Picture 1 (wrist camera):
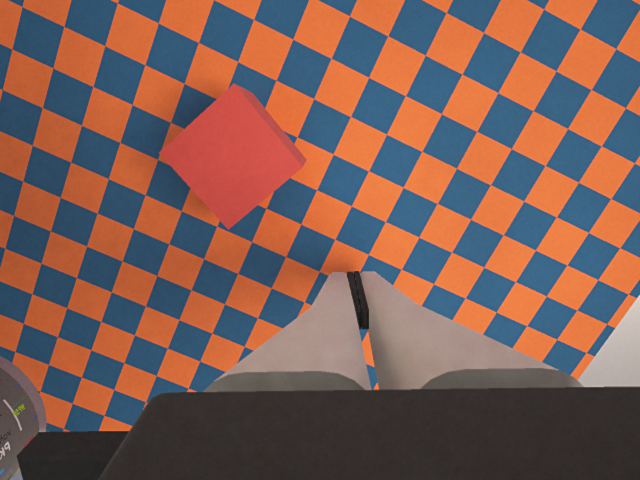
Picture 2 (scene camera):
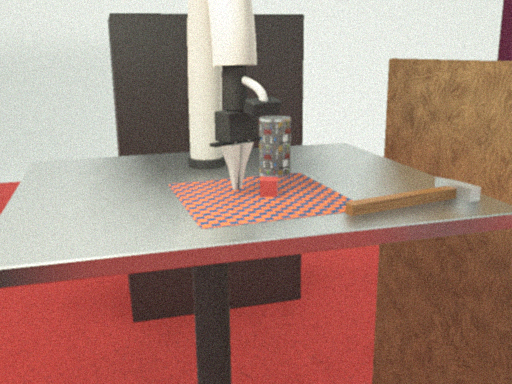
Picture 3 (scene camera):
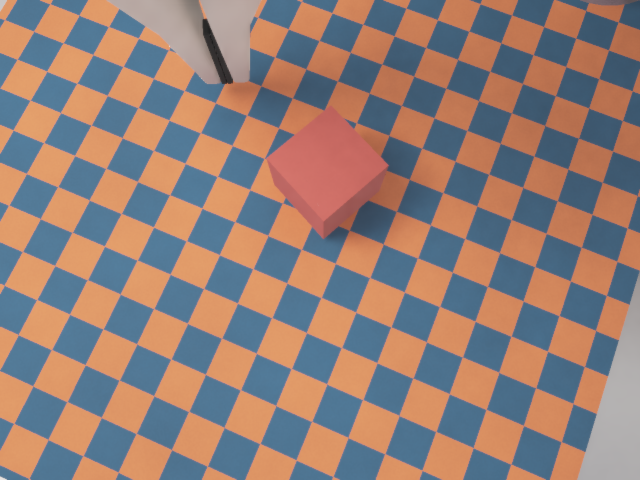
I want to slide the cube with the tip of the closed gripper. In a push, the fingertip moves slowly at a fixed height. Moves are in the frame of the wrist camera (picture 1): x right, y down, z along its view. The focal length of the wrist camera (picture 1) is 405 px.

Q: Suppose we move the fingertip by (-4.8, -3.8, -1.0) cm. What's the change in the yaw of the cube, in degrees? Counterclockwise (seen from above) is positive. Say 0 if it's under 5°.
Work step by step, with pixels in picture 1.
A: The push goes from (353, 278) to (217, 172).
In picture 1, it goes mostly left.
The center of mass is at (241, 156).
The push's line passes below the center of mass.
Pushing left, below the center of mass, turns it clockwise.
Answer: -43
